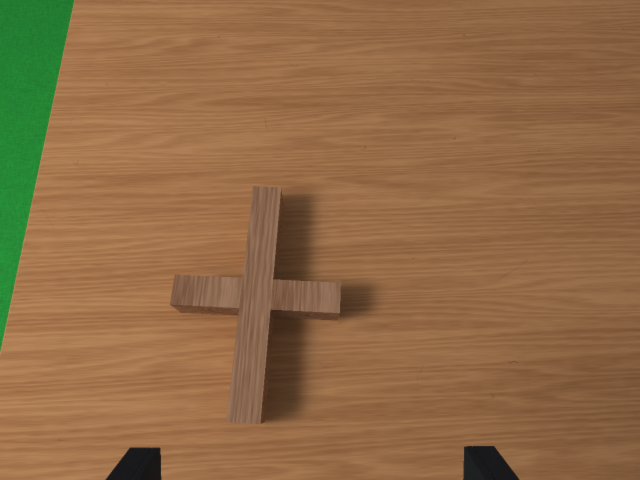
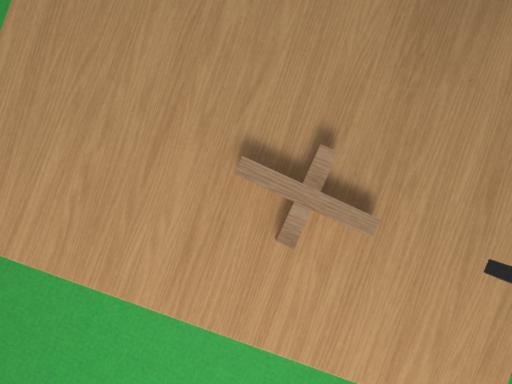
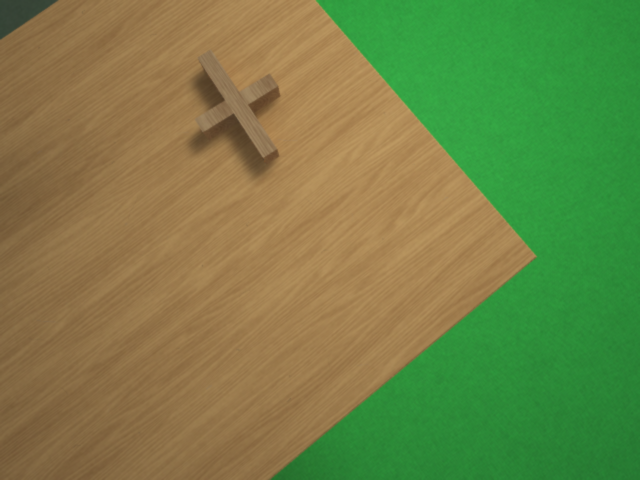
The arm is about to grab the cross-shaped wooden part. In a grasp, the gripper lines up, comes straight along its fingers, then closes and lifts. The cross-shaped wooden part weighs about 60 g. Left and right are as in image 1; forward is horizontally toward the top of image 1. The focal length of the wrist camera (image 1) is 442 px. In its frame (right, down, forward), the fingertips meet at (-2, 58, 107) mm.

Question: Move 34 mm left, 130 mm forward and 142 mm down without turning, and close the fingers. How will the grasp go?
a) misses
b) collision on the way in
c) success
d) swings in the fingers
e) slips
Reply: c

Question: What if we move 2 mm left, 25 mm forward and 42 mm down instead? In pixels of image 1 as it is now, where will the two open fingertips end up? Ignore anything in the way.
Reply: (204, 381) and (412, 381)

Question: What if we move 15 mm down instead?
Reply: (179, 471) and (445, 470)
